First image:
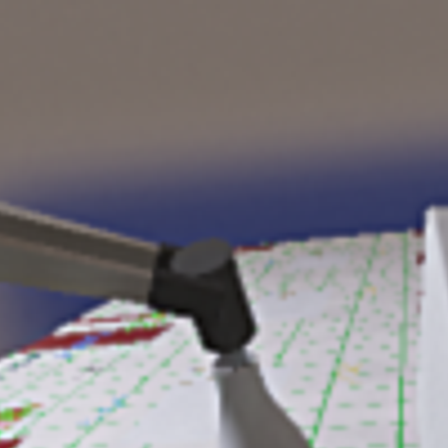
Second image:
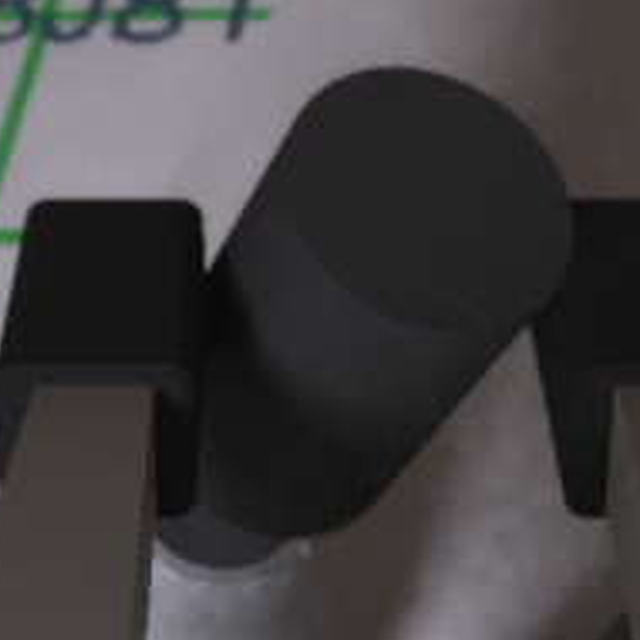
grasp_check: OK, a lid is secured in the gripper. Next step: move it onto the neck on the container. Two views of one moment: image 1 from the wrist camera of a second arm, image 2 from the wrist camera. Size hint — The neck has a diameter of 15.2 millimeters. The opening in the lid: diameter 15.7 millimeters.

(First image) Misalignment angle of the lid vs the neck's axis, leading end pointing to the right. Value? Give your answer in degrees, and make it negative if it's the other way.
+1
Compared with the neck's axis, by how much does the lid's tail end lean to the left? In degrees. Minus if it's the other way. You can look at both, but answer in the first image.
+1
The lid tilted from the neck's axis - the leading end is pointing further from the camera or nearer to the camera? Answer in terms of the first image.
further
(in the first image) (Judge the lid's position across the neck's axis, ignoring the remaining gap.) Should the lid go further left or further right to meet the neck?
left
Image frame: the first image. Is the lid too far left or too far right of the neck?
right
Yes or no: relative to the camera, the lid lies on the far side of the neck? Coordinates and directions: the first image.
No
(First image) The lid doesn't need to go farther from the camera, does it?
Yes, it does.
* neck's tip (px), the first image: (232, 359)
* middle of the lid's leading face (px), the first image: (229, 336)
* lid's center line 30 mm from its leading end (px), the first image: (201, 257)
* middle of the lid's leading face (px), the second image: (273, 417)
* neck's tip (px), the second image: (220, 490)
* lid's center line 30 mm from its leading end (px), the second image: (429, 197)
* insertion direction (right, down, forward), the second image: [-0.15, 0.55, 0.82]
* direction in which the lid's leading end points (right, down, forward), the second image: [-0.31, 0.52, 0.80]
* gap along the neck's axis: 9.4 mm
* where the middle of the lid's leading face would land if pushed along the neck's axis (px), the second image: (254, 476)
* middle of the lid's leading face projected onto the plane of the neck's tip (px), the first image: (237, 362)
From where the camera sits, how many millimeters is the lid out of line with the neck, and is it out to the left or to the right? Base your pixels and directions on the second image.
2.1 mm, to the right
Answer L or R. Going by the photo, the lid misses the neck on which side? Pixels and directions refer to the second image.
R
